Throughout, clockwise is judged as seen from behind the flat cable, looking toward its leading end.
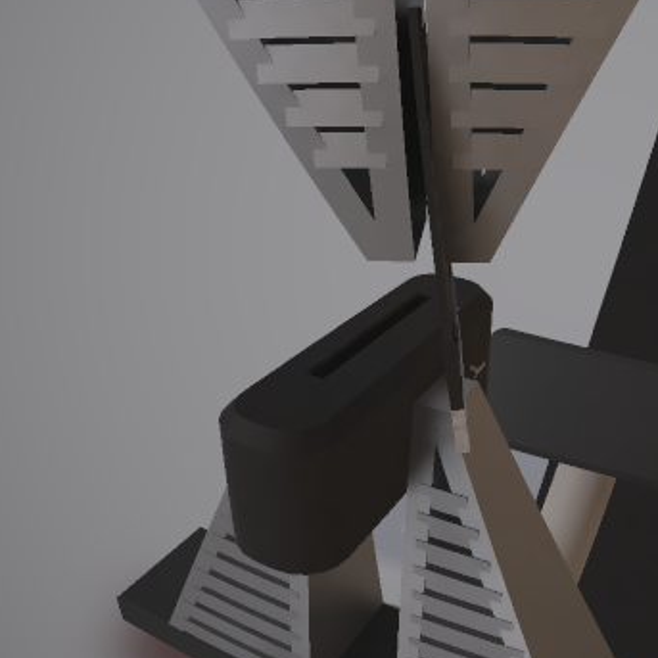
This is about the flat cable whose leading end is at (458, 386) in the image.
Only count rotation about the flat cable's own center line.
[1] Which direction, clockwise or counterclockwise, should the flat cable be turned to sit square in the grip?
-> clockwise

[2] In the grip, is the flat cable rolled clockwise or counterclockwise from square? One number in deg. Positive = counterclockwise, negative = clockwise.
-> 7
